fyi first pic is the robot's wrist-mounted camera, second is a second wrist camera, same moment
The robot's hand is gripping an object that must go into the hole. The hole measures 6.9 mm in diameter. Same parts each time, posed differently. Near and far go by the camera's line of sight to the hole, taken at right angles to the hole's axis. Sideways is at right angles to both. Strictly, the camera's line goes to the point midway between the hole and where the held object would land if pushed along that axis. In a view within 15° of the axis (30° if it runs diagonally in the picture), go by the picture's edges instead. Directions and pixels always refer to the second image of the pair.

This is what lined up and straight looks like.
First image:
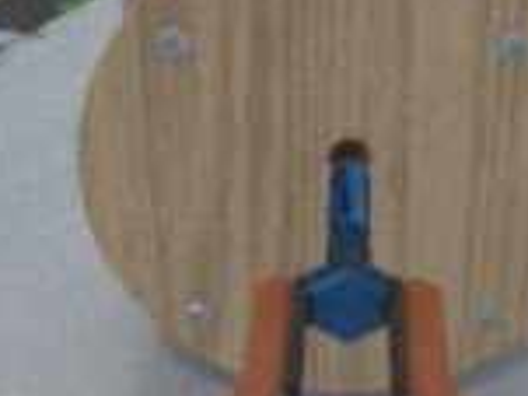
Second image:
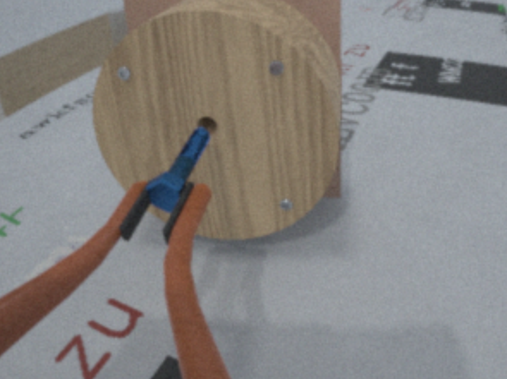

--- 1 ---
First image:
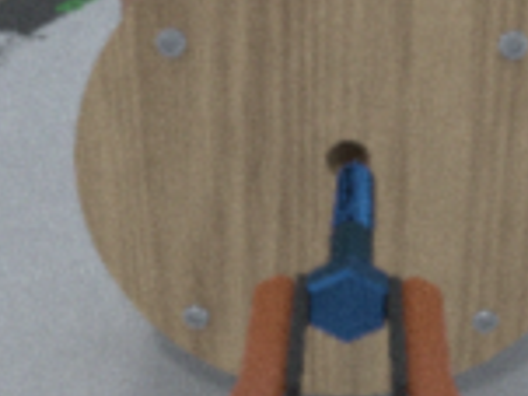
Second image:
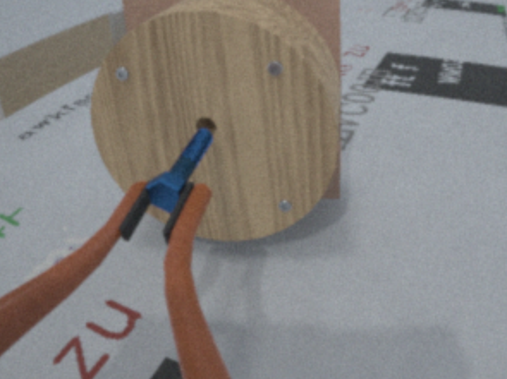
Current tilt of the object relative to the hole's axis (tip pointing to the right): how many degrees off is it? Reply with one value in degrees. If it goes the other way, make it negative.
+2
